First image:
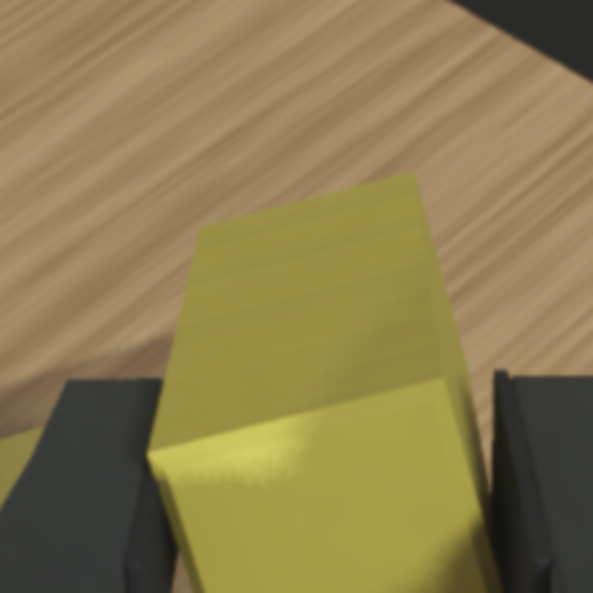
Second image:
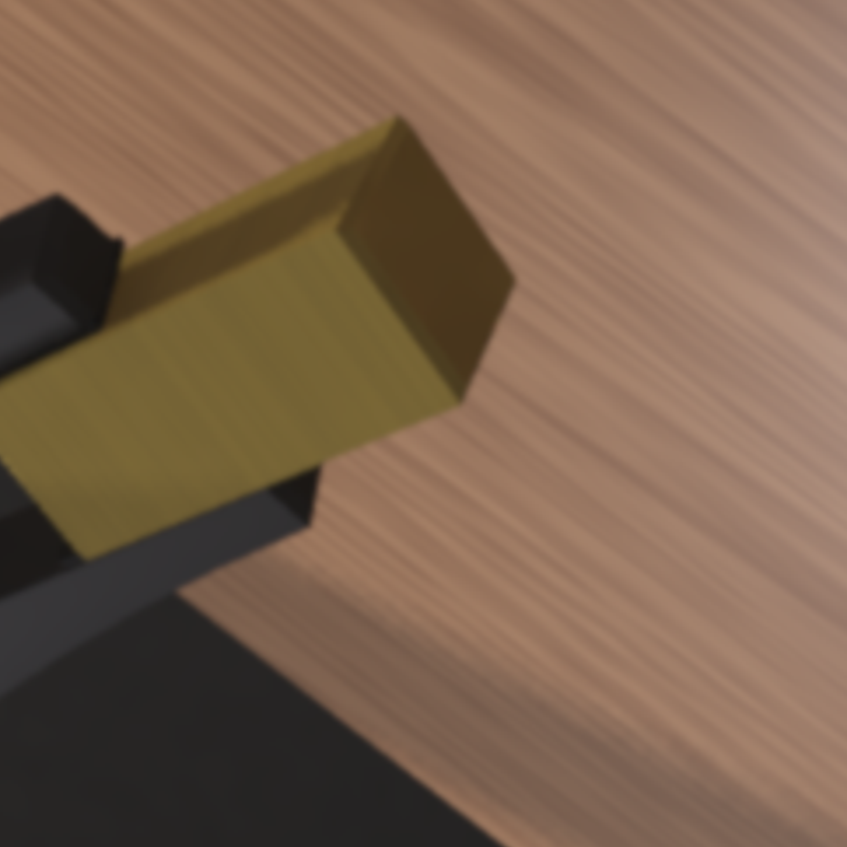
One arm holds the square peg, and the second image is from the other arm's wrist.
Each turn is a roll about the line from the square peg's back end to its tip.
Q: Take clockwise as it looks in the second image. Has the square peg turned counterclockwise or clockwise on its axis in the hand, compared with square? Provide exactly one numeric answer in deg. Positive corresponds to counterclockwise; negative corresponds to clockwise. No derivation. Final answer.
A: -15
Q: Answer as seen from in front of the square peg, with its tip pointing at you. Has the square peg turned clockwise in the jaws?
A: Yes
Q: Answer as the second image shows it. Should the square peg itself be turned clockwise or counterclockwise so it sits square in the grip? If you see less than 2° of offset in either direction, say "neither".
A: Counterclockwise
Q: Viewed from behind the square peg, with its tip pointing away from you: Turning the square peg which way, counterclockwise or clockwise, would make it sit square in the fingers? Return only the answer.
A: Clockwise
